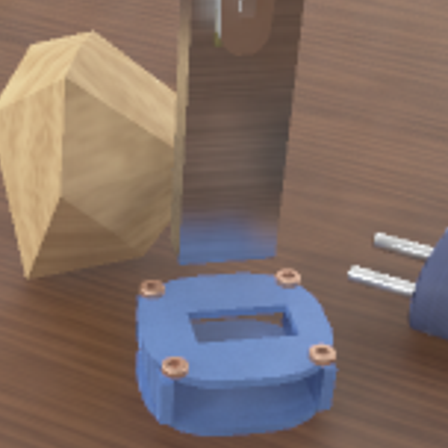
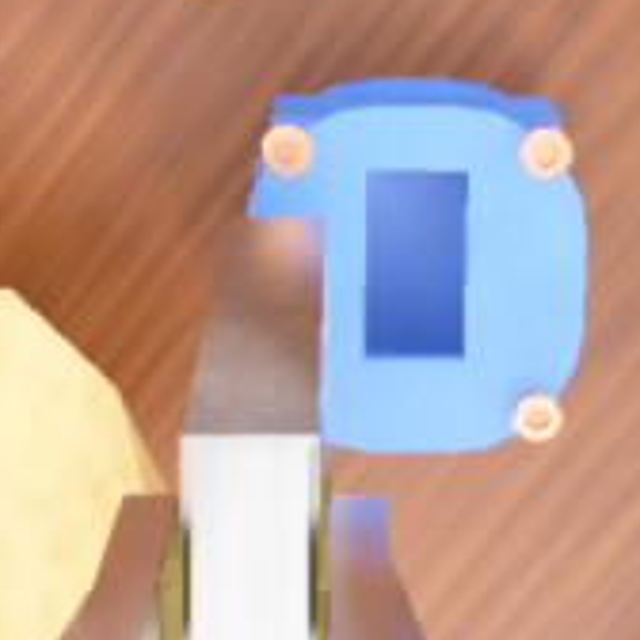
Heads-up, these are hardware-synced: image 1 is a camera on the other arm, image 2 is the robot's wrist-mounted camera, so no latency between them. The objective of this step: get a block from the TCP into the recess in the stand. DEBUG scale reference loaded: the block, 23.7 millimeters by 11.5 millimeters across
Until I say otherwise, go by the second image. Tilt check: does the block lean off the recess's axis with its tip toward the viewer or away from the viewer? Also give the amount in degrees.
0.0°

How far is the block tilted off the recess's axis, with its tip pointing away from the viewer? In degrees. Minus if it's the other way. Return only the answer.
0.0

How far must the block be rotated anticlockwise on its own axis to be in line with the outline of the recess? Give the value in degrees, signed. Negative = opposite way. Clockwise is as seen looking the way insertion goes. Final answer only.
0.0

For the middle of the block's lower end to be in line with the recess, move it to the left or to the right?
right

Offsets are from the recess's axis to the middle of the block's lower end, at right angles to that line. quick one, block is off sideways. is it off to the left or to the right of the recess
to the left
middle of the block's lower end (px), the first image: (221, 250)
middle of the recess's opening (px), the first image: (242, 323)
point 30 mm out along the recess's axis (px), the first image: (253, 213)
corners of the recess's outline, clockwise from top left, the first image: (187, 312), (286, 304), (300, 335), (197, 343)
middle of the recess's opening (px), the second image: (415, 266)
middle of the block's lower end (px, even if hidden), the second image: (277, 308)
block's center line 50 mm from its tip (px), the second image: (258, 492)
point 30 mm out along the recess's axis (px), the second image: (427, 353)
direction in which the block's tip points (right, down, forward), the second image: [0.02, -0.20, 0.98]
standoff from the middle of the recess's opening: 10.0 mm
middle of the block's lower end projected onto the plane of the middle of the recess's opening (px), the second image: (280, 282)
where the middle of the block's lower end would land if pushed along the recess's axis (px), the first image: (219, 285)
